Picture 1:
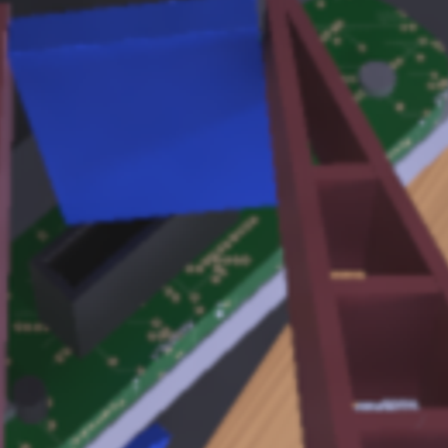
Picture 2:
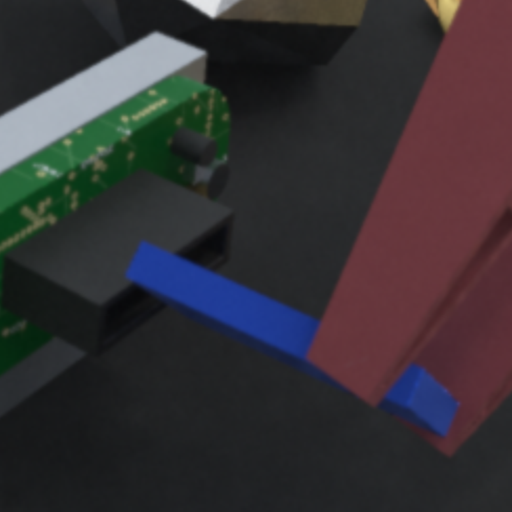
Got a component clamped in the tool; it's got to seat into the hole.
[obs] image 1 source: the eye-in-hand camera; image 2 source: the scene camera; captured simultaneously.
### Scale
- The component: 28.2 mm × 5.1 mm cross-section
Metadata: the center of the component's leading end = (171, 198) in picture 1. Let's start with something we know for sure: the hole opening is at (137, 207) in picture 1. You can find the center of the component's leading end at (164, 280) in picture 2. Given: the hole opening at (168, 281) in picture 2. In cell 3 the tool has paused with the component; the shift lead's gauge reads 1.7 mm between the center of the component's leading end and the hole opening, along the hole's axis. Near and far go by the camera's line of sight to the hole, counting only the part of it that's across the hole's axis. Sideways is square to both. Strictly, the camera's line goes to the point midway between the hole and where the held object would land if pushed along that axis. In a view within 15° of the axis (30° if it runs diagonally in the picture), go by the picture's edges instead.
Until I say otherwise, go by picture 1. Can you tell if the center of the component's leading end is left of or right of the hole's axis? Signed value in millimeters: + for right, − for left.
4
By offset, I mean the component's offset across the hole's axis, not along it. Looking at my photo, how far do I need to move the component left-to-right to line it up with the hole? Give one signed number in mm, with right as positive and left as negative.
-4 mm
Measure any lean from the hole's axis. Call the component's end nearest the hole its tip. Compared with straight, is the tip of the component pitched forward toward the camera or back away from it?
The tip is pitched back away from the camera.
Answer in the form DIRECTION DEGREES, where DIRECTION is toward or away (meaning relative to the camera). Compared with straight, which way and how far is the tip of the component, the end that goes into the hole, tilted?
away 2
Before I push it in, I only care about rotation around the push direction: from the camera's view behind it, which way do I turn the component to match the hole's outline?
Counterclockwise
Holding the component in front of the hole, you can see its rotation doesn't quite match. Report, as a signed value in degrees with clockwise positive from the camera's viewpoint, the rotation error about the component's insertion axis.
+42 degrees
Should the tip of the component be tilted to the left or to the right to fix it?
The tip should be tilted to the left.
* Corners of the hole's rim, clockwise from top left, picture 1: (45, 261), (197, 133), (226, 156), (73, 287)
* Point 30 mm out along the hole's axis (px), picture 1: (131, 76)
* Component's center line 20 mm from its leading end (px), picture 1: (152, 118)
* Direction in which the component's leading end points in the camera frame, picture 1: [0.15, 0.54, 0.83]
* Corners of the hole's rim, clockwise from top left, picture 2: (106, 310), (227, 224), (223, 256), (104, 343)
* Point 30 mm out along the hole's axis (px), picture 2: (354, 374)
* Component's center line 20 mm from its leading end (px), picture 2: (294, 340)
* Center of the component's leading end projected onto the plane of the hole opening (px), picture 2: (154, 275)
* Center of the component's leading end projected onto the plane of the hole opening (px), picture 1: (171, 204)
